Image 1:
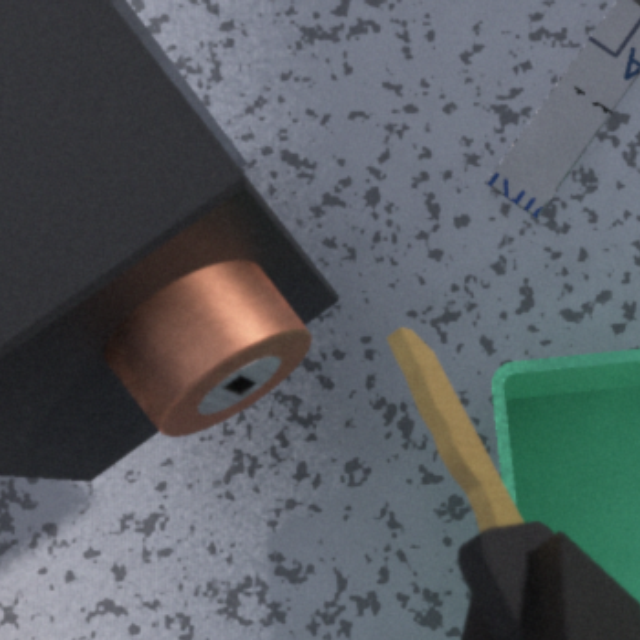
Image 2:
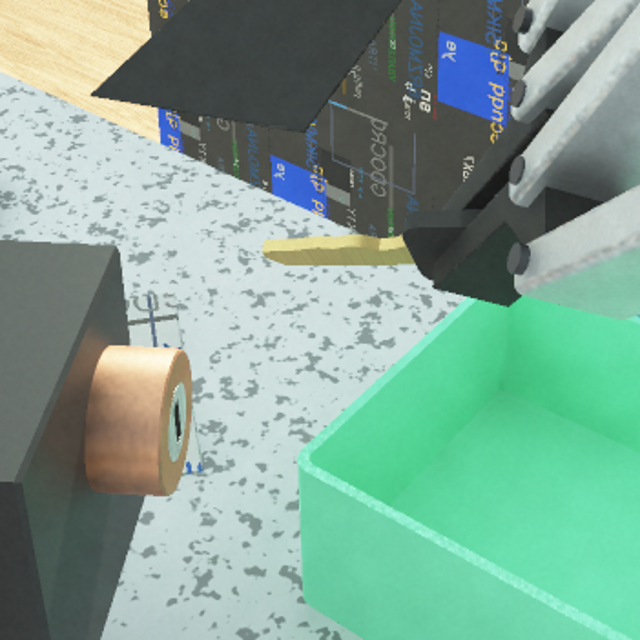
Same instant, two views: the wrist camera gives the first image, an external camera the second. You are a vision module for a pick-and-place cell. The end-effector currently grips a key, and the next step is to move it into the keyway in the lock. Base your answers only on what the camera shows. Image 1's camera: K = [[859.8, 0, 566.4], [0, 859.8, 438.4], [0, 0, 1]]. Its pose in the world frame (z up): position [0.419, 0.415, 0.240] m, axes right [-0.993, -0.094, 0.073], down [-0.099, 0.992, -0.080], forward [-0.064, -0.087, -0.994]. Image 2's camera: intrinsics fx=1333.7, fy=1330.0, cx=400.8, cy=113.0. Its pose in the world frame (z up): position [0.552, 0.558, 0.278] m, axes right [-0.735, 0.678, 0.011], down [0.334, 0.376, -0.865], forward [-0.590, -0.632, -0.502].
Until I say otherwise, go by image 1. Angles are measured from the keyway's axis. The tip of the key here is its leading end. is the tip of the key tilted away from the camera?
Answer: yes
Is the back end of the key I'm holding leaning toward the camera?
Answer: Yes.
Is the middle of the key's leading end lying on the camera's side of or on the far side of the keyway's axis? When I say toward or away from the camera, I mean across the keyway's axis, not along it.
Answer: Camera's side
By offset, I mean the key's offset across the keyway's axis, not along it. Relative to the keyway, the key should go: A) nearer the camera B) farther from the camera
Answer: B
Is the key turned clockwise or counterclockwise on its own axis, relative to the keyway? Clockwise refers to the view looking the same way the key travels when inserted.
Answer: Counterclockwise
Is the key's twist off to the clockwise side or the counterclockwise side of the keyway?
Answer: counterclockwise
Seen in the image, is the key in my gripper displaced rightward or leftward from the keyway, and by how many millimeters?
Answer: Rightward, 21.1 mm
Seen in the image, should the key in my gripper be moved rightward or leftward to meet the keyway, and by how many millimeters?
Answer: Leftward, 21.1 mm
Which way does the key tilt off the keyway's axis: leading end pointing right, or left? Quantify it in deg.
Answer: 11° right
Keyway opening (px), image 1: (240, 385)
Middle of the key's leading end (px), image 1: (398, 333)
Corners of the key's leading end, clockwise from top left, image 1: (386, 337), (400, 326), (411, 329), (397, 340)
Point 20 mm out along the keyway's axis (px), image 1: (321, 491)
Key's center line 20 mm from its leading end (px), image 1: (470, 470)
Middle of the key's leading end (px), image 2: (265, 249)
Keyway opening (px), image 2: (177, 422)
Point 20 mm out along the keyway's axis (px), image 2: (288, 428)
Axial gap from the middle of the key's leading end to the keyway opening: 13.2 mm
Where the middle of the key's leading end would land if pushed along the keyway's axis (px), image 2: (194, 245)
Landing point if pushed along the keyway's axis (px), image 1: (335, 251)
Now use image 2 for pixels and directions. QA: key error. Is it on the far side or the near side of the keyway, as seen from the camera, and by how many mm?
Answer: Far side, 3.0 mm
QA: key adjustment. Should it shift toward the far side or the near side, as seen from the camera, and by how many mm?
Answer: Near side, 3.0 mm
